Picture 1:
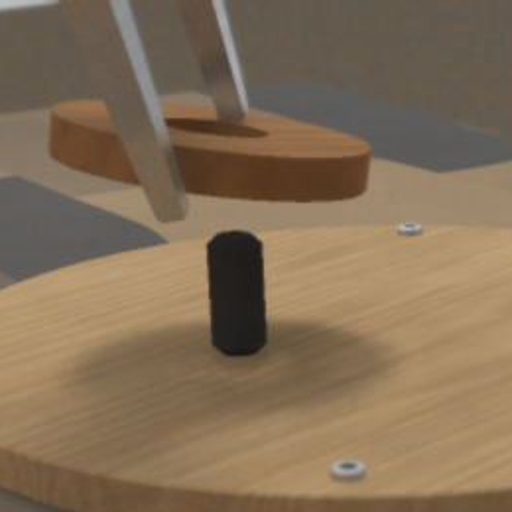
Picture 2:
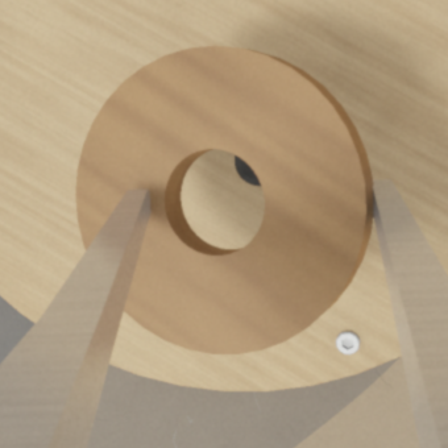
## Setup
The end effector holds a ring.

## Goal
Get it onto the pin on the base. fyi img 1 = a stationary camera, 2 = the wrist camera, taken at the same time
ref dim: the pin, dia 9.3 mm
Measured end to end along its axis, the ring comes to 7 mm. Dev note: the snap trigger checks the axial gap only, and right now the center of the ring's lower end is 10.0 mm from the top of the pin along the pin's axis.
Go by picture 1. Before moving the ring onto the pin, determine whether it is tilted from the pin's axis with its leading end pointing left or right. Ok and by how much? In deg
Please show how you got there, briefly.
Leading end at (209, 170)
10 mm back along its center line: (215, 110)
If it were straight, that would be at (206, 110)
The difference has a component of 9.1 px right
At about 6.21 px/mm, that's 9.1 / 6.21 = 1.5 mm
Its rear end leans asin(1.5 / 10) = 9° that way, so its leading end points left
=> Left, 9 degrees

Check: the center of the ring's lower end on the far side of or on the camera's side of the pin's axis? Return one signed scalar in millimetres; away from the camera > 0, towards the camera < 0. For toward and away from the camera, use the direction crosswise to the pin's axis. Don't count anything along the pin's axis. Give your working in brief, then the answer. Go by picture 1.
Picture 1: leading end at (209, 170), pin at (234, 235)
Picture 2: leading end at (228, 198), pin at (256, 163)
Let g be the gap along the axis, d the offset away from picture 1's camera, and s the offset to the right in picture 1
s ≈ -3.4 mm
In picture 1 it looks 10.7 mm out along the axis: 0.97 g + 0.24 d = 10.7
In picture 2 it looks 7.6 mm out along the axis: 0.29 g + 0.87 d - 0.39 s = 7.6
Solving: g = 10.1 mm, d = 3.9 mm
=> 3.9

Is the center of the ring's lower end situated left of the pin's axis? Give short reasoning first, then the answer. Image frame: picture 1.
Leading end at (209, 170), pin at (234, 235)
Gap along the axis ≈ 10.0 mm
Pushed straight on, it lands at (213, 230)
Its miss has a component of 20.6 px left
Scale that way ≈ 6.11 px/mm
Offset = 20.6 / 6.11 = 3.4 mm
=> Yes

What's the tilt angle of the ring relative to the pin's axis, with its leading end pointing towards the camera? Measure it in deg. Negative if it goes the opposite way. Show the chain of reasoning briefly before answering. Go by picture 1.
If it were straight, the ring would be seen about 78° from end-on
It's seen about 81° from end-on
Its rear end leans 81 - 78 = 3° away from the camera, so its leading end points towards the camera
=> 3

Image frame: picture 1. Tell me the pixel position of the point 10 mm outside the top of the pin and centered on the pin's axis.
(230, 175)

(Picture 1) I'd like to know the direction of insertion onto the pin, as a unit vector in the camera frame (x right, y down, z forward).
[-0.01, 0.93, 0.36]

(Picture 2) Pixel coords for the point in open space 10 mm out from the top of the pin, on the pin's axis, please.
(243, 174)

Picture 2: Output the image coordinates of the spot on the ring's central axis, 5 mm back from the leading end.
(218, 201)

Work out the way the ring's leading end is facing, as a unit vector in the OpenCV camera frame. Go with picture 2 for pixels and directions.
[0.28, -0.09, 0.96]

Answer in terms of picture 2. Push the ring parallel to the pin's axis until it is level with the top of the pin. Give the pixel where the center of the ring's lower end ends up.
(242, 186)

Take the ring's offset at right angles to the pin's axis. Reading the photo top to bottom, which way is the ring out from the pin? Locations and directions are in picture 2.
Toward the bottom

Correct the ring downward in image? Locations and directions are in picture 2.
No
